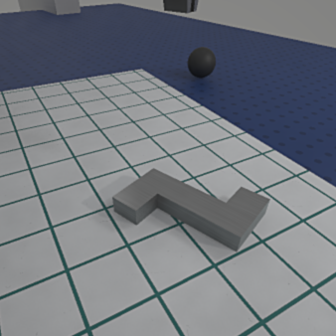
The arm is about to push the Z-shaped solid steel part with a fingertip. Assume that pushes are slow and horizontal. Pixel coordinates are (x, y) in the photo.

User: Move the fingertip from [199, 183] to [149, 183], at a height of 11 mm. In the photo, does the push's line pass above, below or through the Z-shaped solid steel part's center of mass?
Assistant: Above it

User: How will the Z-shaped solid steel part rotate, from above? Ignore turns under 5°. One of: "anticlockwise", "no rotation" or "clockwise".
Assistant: anticlockwise
